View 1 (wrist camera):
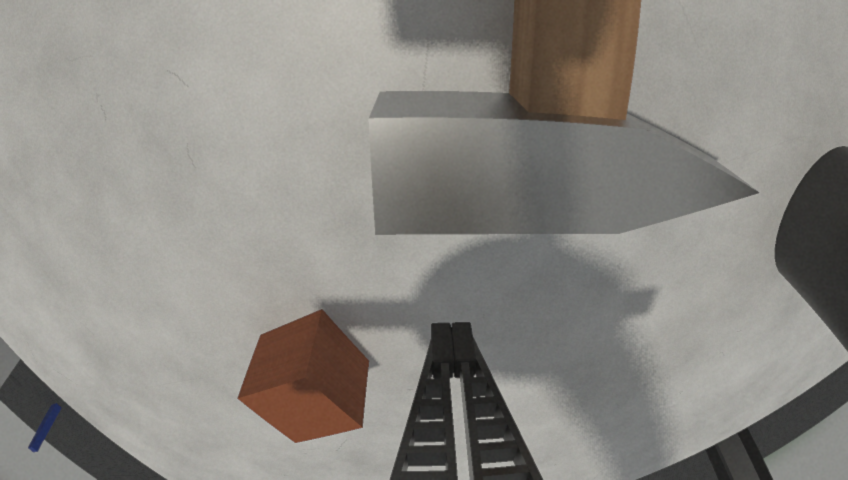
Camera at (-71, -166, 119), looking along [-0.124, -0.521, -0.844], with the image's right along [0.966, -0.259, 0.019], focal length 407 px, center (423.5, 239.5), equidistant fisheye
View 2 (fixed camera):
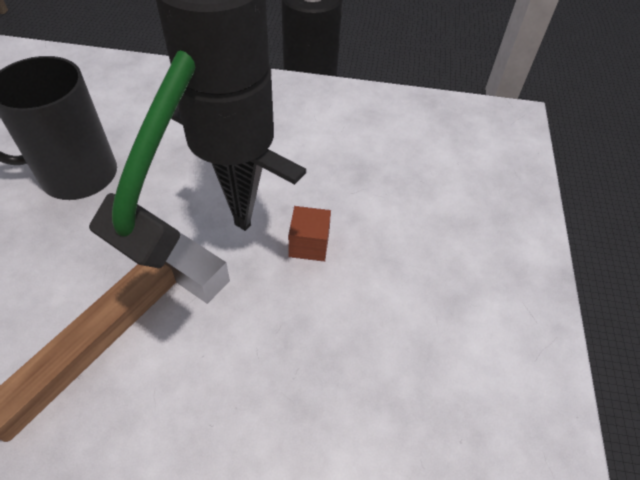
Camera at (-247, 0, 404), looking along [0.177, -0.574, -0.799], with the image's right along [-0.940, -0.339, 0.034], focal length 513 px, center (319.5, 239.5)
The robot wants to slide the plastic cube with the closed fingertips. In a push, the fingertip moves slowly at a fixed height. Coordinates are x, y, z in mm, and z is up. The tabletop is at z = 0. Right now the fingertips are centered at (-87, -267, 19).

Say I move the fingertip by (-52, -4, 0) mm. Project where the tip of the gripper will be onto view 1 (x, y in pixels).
(320, 362)

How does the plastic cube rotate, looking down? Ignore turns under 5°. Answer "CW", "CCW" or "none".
CCW
